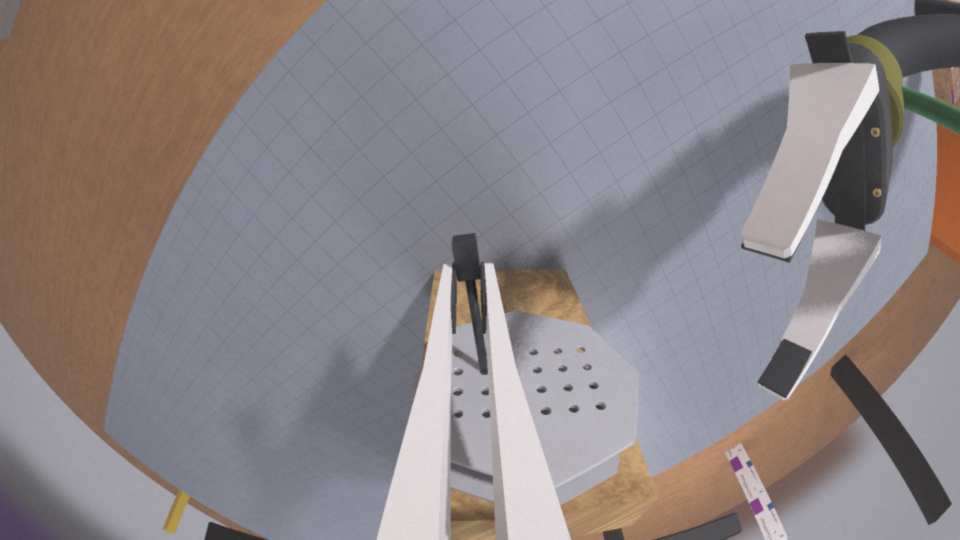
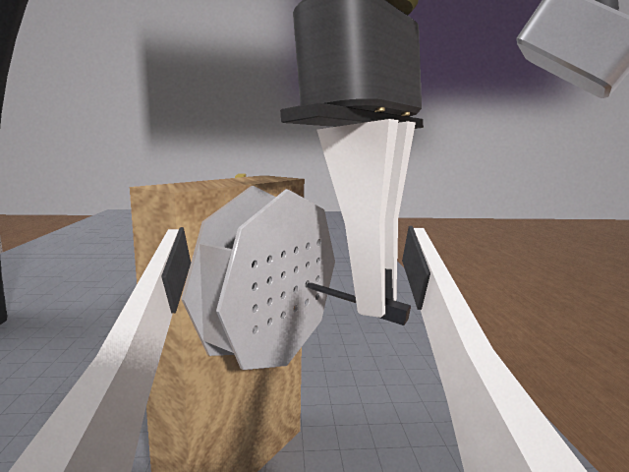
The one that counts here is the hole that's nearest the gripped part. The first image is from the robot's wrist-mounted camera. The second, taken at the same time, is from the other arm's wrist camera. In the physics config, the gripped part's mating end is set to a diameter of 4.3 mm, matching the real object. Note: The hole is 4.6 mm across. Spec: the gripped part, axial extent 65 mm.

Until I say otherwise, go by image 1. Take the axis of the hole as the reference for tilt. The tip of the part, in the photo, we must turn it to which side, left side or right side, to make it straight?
left

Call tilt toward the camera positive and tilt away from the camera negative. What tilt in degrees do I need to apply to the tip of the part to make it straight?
-5.9°

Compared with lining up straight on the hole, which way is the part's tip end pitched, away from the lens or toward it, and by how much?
Toward the lens, 5.9°
